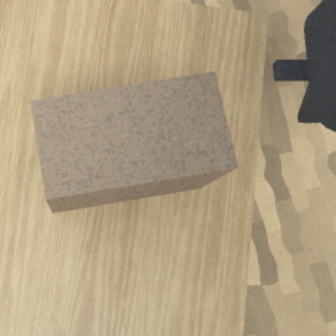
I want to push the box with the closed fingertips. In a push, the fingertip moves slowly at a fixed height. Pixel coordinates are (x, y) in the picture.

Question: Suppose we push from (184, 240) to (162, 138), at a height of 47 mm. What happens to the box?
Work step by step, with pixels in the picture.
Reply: In the picture, it goes mostly up.
The center of mass is at (125, 149).
The push's line passes right of the center of mass.
Pushing up, right of the center of mass, turns it counterclockwise.
Answer: It slides, and turns counterclockwise by about 20° (seen from above).
